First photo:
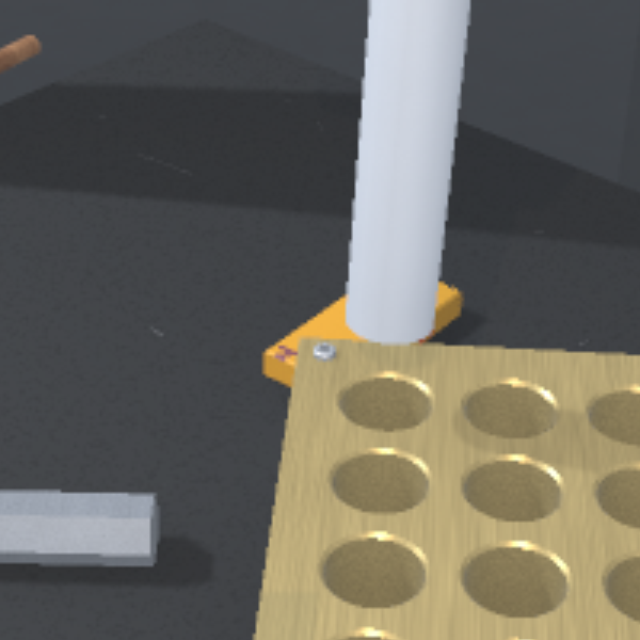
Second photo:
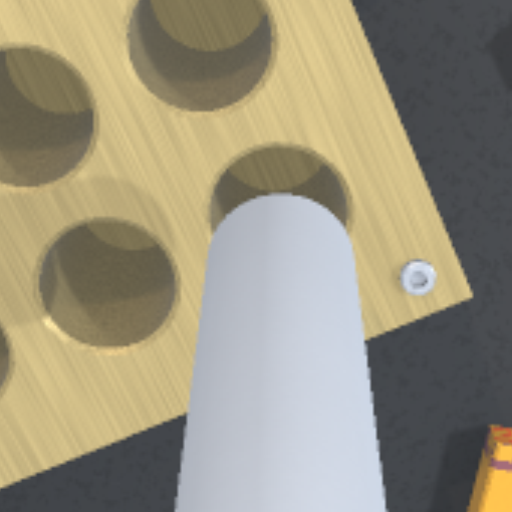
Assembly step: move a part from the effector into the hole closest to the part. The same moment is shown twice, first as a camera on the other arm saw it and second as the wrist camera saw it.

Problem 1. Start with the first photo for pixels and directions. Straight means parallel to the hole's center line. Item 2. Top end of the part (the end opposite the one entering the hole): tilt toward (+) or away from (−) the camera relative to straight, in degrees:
-3°
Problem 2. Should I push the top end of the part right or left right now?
Left
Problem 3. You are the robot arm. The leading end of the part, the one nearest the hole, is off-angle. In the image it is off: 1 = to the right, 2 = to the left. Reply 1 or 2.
2
